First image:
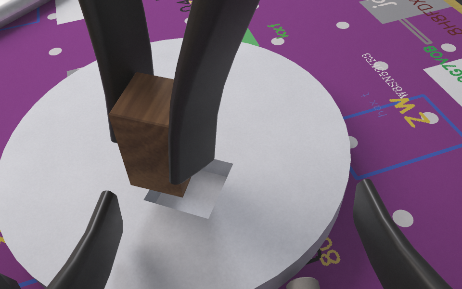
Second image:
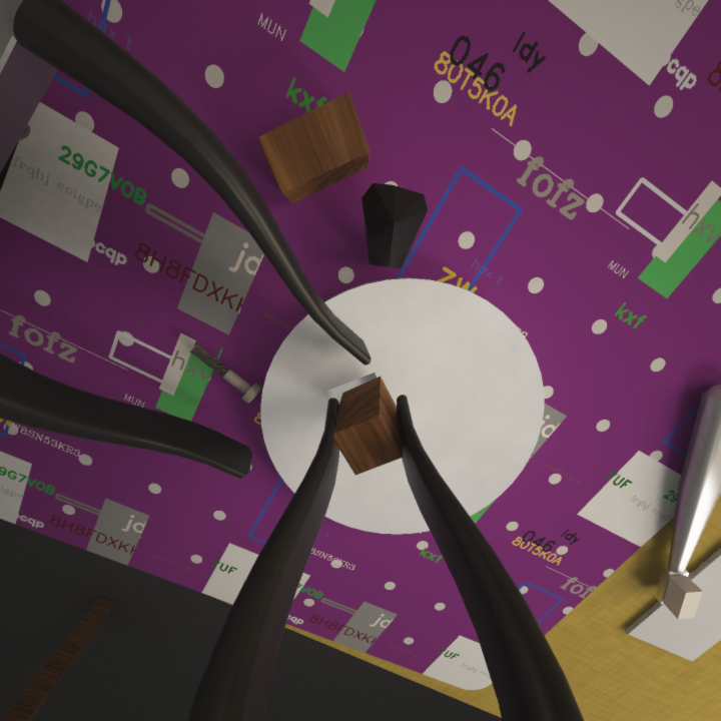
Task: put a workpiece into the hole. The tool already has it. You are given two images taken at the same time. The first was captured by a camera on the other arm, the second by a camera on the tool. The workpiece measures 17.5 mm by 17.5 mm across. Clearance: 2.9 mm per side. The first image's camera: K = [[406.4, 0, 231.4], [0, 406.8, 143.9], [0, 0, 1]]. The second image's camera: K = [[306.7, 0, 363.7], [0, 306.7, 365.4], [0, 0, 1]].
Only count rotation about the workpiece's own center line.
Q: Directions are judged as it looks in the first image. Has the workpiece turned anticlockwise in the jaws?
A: yes

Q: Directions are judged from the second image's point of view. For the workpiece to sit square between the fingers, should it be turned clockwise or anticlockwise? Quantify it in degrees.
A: clockwise, 24.6°

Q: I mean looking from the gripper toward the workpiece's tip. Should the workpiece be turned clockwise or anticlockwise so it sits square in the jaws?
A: clockwise

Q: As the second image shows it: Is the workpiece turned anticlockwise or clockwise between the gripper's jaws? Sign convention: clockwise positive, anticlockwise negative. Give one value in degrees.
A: -24.6
